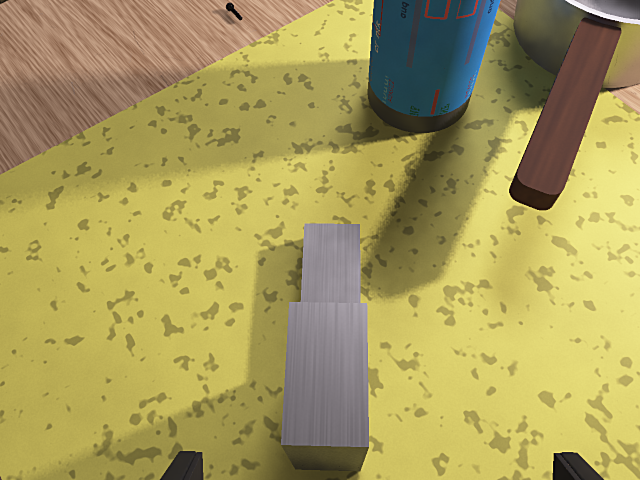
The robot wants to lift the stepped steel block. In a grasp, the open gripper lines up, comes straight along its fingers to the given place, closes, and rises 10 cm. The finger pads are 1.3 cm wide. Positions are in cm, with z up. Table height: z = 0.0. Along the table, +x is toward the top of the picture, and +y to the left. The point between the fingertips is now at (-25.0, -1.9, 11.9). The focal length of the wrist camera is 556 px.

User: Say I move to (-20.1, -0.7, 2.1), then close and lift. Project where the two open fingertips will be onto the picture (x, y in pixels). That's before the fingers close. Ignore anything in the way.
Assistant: (233, 380) and (426, 380)

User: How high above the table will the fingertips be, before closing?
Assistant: 2.1 cm

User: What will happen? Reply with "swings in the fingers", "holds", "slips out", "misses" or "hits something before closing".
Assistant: holds

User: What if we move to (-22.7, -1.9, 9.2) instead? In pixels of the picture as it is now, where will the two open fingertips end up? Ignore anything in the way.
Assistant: (229, 403) and (507, 403)

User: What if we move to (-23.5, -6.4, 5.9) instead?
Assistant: (370, 448) and (615, 449)
